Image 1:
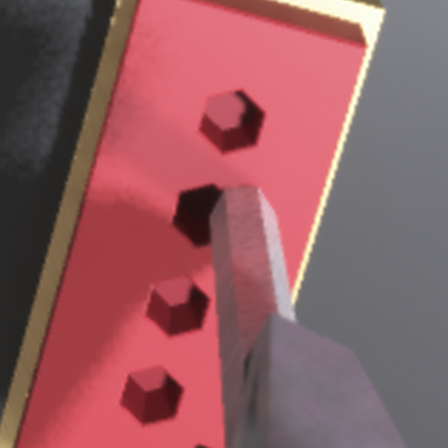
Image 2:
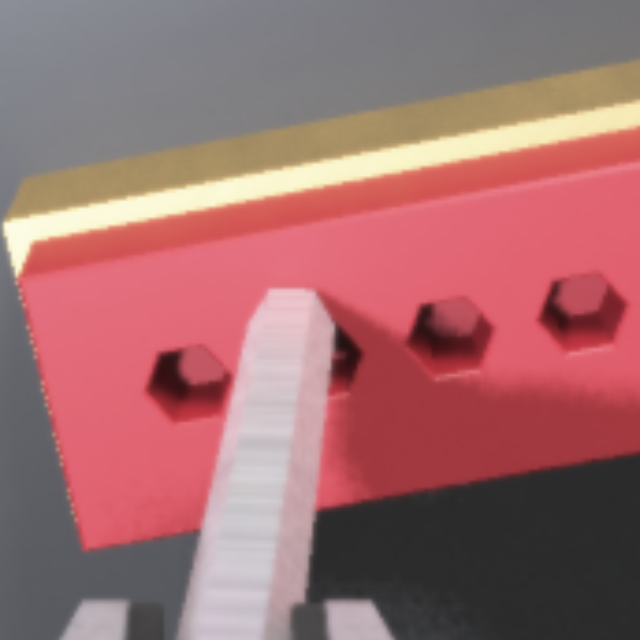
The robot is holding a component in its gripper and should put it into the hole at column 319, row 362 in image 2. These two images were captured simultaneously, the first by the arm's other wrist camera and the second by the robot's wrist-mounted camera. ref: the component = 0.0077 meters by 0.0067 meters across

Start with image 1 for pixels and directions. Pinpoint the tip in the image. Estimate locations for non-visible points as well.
[242, 213]

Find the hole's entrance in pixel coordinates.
[204, 215]

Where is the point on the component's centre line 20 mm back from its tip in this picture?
[249, 271]

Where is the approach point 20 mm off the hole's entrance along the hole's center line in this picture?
[201, 281]

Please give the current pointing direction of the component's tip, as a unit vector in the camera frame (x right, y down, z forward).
[-0.05, -0.16, 0.99]

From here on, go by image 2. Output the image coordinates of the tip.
[292, 322]

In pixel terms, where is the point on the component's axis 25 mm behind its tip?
[273, 429]

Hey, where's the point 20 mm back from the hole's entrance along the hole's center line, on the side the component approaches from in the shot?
[320, 451]

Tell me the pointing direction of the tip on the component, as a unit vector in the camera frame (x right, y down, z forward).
[0.09, -0.22, 0.97]

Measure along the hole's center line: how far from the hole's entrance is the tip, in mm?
0.3 mm

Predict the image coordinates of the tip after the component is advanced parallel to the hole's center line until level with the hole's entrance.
[292, 321]

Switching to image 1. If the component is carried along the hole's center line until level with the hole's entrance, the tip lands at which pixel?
[242, 212]

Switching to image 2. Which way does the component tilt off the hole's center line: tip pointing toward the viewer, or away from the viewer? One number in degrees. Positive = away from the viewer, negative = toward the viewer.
0.4

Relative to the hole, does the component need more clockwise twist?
No.

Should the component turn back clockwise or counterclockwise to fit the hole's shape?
counterclockwise

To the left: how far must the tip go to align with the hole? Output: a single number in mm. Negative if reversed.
-2.4

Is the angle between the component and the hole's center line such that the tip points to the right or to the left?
Right

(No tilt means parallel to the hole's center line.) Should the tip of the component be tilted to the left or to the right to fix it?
The tip should be tilted to the left.

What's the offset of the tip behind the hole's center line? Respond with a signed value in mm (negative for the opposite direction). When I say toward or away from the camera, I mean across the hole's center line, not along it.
-3.9

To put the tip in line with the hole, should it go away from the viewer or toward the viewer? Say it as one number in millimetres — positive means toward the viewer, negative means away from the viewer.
-3.9
